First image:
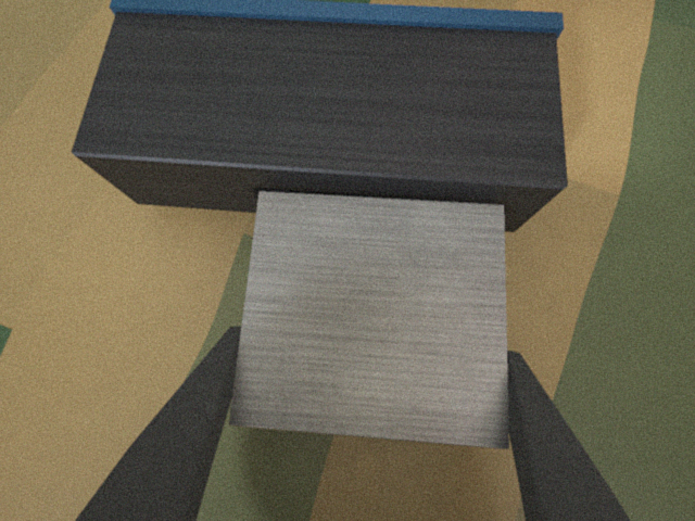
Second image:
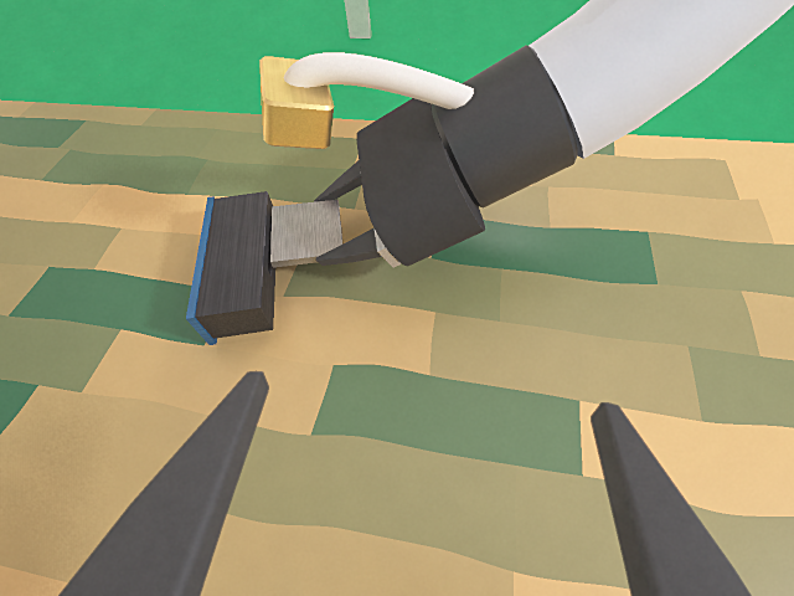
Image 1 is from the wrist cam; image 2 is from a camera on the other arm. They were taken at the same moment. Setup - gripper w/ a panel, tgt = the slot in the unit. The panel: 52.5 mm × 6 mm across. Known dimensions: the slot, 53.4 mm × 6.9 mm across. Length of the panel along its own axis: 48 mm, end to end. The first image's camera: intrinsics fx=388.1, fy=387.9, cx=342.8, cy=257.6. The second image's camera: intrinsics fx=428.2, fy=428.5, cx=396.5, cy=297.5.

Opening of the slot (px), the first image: (368, 202)
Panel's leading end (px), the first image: (378, 202)
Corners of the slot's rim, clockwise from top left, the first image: (253, 188), (487, 205), (478, 216), (260, 200)
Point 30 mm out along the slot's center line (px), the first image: (358, 330)
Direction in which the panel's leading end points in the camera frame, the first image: [0.07, -0.97, 0.23]
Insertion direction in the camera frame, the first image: [0.09, -0.96, 0.28]
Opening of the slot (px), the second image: (271, 243)
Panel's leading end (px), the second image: (272, 235)
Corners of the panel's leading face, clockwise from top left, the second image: (271, 206), (273, 212), (272, 267), (270, 261)
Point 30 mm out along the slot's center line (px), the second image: (313, 237)
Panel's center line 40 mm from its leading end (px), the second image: (329, 229)
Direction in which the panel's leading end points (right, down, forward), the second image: [-0.99, 0.13, -0.08]
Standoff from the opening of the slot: 2.0 mm
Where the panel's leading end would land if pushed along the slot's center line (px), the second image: (269, 236)
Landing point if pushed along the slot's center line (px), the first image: (379, 194)
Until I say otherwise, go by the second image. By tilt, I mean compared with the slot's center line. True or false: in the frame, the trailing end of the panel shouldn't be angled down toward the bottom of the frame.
True
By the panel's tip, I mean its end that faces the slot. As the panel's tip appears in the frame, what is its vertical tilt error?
Tip tilted up
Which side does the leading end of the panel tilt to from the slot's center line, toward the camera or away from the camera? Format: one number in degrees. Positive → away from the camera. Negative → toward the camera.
-3
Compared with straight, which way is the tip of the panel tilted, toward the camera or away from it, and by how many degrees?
Toward the camera, 3°
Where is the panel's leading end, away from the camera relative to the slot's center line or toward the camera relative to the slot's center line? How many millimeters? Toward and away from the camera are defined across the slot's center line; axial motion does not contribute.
Toward, 1.8 mm
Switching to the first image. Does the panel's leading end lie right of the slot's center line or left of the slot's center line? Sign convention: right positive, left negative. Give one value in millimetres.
2.4
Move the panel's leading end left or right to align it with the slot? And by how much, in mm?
Left, 2.4 mm
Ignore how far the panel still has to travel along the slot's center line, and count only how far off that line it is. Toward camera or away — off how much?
4.9 mm toward the camera.
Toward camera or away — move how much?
4.9 mm away from the camera.
